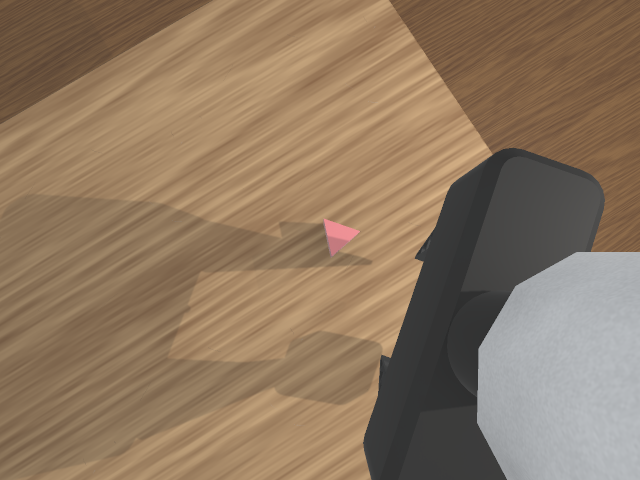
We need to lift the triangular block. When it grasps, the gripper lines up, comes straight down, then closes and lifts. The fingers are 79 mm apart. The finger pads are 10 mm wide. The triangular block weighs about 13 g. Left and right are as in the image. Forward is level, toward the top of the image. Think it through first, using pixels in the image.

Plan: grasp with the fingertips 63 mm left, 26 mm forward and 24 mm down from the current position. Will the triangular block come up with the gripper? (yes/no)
Open fingertips: [306, 319] and [338, 231]
Their height above the table: 14 mm
Way in: a finger hits the triangular block at [346, 226].
Answer: no
